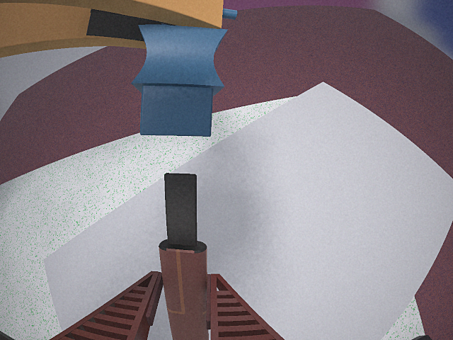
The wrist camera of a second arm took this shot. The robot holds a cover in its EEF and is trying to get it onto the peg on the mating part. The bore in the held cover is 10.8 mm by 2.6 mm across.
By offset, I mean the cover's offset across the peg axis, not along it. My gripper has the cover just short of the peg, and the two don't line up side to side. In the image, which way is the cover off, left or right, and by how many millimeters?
Left, 1.3 mm
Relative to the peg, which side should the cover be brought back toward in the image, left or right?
Right
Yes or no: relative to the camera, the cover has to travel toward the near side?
No
